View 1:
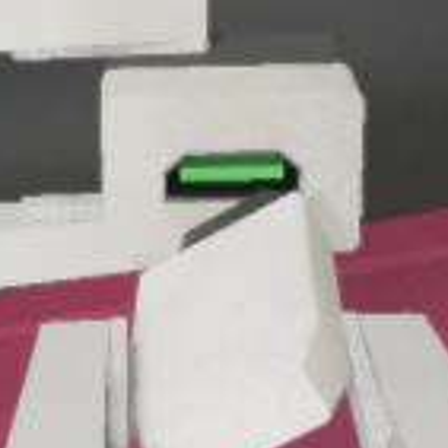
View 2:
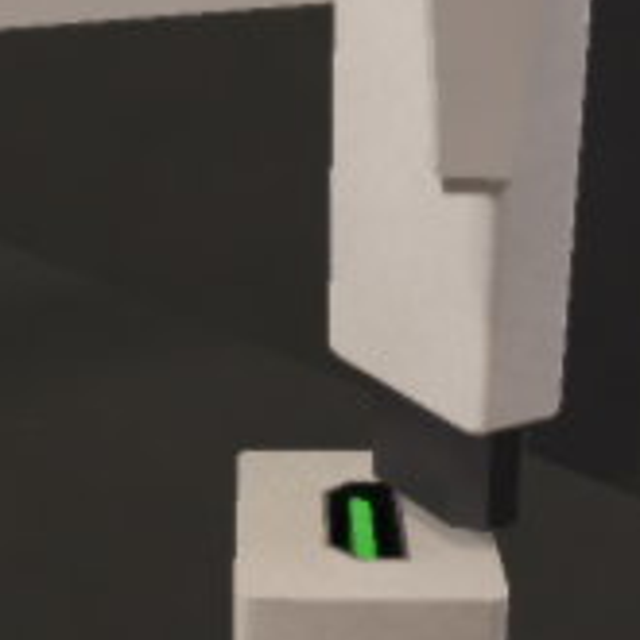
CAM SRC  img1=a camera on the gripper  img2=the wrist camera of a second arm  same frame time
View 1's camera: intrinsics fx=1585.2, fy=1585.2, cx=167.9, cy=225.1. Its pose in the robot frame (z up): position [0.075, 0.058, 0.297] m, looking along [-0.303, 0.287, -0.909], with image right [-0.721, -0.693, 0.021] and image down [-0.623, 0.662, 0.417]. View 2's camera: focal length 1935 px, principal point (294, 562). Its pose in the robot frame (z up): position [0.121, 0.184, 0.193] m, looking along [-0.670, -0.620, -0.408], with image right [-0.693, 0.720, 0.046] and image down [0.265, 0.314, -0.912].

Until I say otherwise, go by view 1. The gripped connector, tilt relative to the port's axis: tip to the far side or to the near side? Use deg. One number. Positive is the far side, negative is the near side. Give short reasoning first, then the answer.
Tip at (234, 226)
30 mm back along its center line: (235, 351)
If it were straight, that would be at (254, 354)
The difference has a component of 5.5 px to the near side
At about 9.7 px/mm, that's 5.5 / 9.7 = 0.6 mm
Its back end leans asin(0.6 / 30) = 1° that way, so its tip points to the far side
Answer: 1

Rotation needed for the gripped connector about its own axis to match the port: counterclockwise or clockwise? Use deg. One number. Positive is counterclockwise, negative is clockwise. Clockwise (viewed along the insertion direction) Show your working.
Across its tip, its midline runs from (179, 255) to (290, 196)
Matched to the port, that would run from (170, 226) to (298, 226)
So it's rolled about 30° counterclockwise
Answer: -30

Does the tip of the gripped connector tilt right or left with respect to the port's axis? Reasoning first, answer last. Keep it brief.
Tip at (234, 226)
30 mm back along its center line: (235, 351)
If it were straight, that would be at (254, 354)
The difference has a component of 18.1 px left
At about 10.94 px/mm, that's 18.1 / 10.94 = 1.7 mm
Its back end leans asin(1.7 / 30) = 3° that way, so its tip points right
Answer: right

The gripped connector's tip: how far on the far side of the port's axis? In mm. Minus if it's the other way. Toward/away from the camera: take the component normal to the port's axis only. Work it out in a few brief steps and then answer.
View 1: tip at (234, 226), port at (232, 176)
View 2: tip at (434, 496), port at (363, 518)
Let g be the gap along the axis, d the offset away from view 1's camera, and s the offset to the right in view 1
s ≈ -0.7 mm
In view 1 it looks 5.4 mm out along the axis: 0.37 g + 0.93 d = 5.4
In view 2 it looks 1.9 mm out along the axis: 0.92 g + 0.08 d + 0.38 s = 1.9
Solving: g = 1.9 mm, d = 5.0 mm
Answer: 5.0
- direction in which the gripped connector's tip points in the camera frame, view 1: [0.04, -0.38, 0.92]
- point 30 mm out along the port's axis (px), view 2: (377, 110)
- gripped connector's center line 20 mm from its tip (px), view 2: (446, 234)
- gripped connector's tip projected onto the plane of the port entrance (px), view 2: (433, 519)
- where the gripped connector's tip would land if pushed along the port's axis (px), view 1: (233, 219)
